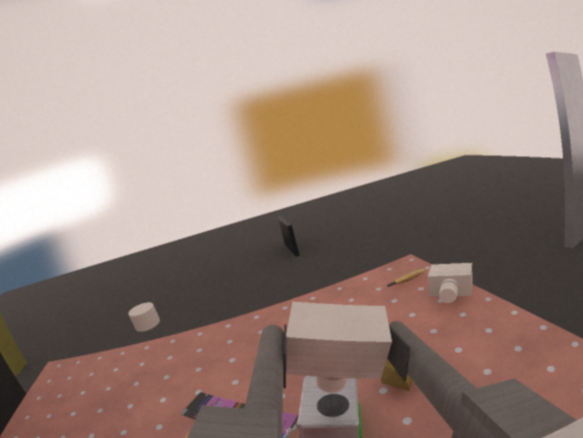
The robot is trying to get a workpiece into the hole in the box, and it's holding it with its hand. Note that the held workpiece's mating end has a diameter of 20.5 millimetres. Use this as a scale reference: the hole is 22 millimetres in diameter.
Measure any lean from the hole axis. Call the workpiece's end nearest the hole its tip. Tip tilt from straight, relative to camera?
9° away from the camera.
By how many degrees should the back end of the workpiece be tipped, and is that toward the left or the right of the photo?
7°, toward the left.
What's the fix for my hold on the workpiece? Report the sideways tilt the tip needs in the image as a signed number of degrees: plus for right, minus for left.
7°
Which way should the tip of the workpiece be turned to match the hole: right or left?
Right
